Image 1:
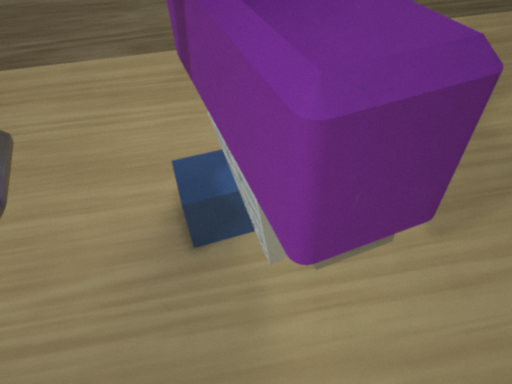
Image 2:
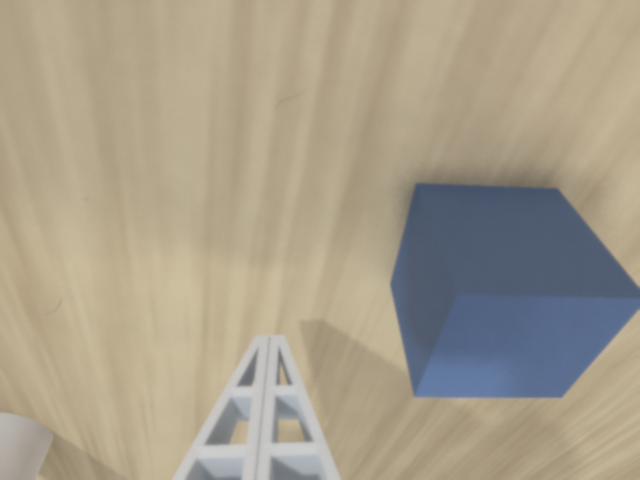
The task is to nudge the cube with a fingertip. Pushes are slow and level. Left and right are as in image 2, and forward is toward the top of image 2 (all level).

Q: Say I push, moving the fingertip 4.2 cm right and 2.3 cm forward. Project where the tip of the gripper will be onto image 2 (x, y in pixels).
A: (466, 269)

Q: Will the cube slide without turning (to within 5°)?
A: No.

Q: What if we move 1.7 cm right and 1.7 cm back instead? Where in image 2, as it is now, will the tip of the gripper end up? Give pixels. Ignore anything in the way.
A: (338, 378)
